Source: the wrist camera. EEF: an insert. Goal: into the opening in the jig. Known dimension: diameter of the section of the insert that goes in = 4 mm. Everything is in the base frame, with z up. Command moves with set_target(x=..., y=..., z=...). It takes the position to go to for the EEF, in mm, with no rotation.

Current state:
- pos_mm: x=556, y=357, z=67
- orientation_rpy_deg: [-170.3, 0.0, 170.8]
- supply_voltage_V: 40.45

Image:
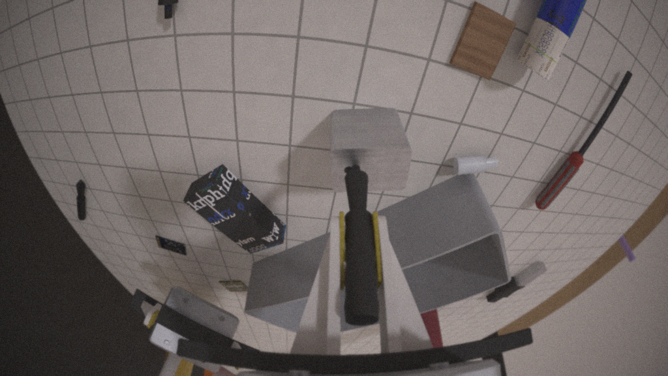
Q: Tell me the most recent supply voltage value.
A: 40.45 V
